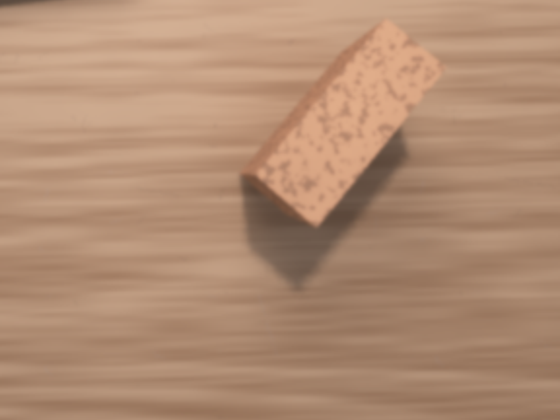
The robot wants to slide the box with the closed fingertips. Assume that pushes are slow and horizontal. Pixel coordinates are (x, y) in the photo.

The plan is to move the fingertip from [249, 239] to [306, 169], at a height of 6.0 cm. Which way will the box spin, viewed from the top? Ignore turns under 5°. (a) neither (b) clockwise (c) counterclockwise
a
